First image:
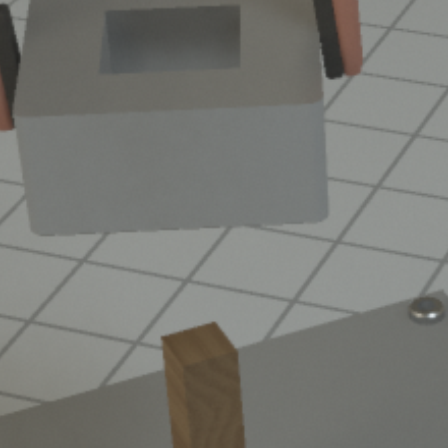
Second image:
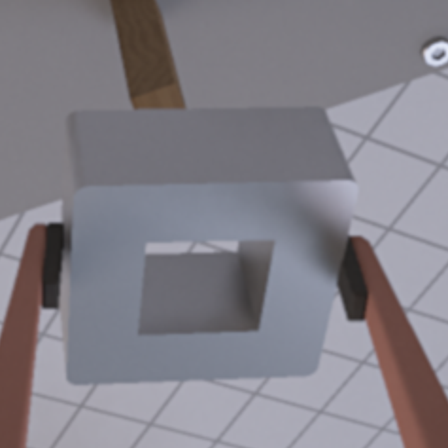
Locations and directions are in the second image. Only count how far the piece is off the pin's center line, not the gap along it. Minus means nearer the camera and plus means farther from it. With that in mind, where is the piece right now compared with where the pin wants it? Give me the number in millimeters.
-1.8 mm

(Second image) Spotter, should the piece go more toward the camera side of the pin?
No

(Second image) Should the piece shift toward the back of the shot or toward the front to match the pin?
Toward the back

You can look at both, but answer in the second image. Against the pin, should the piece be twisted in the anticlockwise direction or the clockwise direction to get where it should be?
anticlockwise

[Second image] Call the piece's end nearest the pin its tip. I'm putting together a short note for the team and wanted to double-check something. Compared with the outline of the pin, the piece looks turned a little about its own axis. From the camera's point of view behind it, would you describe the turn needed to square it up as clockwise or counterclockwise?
Counterclockwise
